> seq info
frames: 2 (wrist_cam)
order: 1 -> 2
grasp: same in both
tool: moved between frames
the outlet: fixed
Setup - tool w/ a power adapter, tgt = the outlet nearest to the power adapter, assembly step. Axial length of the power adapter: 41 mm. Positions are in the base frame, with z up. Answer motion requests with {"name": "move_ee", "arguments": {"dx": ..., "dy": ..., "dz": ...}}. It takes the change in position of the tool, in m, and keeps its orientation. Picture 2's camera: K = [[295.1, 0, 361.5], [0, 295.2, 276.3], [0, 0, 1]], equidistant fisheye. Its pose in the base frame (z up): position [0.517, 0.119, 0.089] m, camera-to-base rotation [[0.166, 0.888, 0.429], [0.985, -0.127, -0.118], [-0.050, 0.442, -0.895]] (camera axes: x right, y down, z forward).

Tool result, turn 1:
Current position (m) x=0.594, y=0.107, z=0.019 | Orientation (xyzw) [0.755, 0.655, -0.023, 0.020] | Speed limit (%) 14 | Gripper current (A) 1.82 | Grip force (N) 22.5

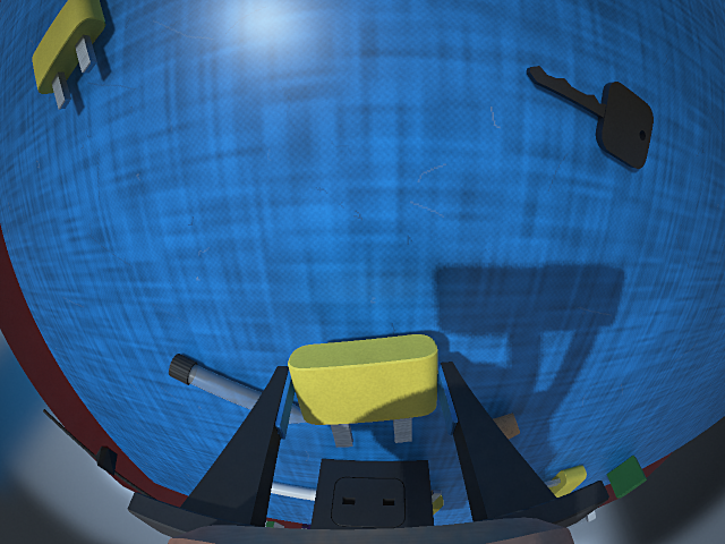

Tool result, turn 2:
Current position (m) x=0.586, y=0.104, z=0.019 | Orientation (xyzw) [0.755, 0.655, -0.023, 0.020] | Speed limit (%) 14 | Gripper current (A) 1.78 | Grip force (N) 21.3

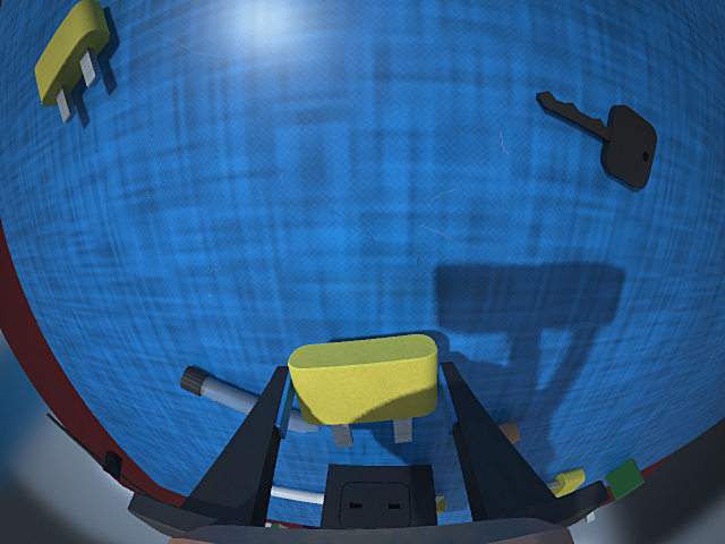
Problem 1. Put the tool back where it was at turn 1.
{"name": "move_ee", "arguments": {"dx": 0.008, "dy": 0.003, "dz": 0.000}}
